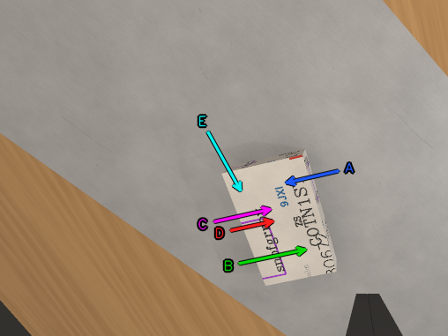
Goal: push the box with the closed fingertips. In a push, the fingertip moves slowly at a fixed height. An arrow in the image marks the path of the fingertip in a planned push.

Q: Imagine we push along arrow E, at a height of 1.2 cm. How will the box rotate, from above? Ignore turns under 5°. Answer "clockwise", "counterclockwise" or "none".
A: counterclockwise
